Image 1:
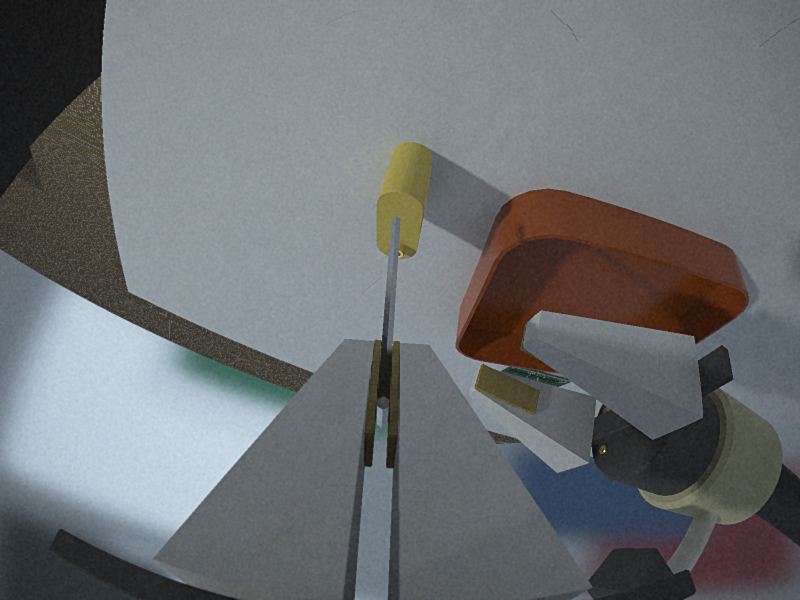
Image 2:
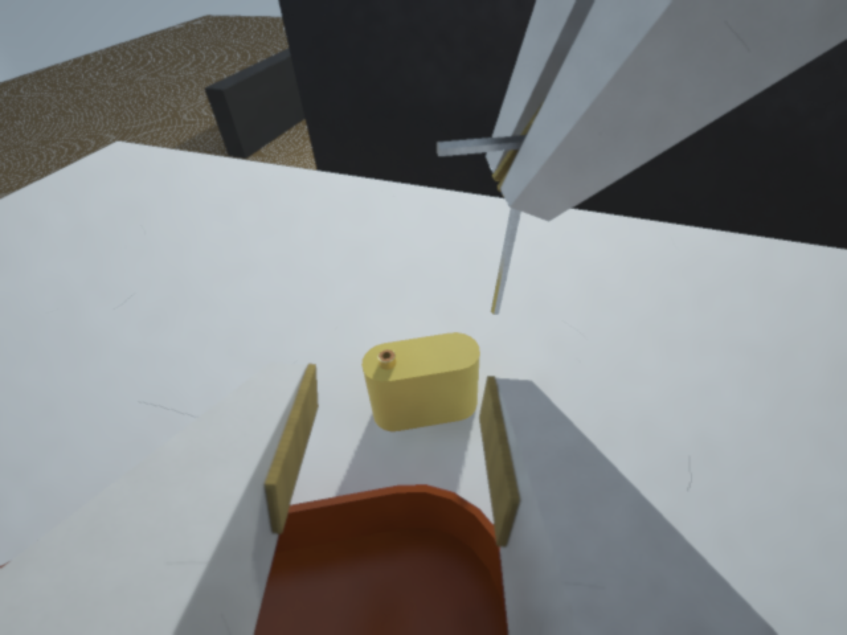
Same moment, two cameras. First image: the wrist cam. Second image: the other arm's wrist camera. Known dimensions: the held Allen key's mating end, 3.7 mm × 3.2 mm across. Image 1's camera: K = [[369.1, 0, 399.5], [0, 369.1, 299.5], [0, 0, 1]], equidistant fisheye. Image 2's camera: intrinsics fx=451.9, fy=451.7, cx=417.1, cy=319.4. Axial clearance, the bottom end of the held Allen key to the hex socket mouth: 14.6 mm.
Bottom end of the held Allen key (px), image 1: (396, 219)
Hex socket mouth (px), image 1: (396, 253)
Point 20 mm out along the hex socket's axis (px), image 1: (388, 289)
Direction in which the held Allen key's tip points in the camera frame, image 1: [0.05, -0.86, 0.51]
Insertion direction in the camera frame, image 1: [0.18, -0.86, 0.48]
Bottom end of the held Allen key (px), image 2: (495, 311)
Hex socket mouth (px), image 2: (386, 355)
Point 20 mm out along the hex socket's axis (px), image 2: (380, 317)
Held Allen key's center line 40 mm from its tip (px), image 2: (512, 224)
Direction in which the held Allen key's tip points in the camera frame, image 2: [0.00, 0.63, 0.78]
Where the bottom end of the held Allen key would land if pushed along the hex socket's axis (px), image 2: (492, 339)
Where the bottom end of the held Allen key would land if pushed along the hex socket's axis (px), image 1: (403, 191)

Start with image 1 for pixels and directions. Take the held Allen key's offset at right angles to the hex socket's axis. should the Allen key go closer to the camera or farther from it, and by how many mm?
farther from the camera, 41.1 mm

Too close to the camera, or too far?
Too close.

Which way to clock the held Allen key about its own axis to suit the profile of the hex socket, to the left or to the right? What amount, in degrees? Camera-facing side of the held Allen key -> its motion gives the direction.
Unclear from this view: somewhere between 22° left and 11° right. I'd look again from closer, or from another side.

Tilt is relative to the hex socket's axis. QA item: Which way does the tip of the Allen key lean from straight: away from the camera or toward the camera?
The tip leans 3° away from the camera.

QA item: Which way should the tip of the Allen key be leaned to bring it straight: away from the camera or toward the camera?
The tip should be leaned 3° toward the camera.

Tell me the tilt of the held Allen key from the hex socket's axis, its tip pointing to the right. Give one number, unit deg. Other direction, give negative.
-7

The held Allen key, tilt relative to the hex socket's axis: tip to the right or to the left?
Left
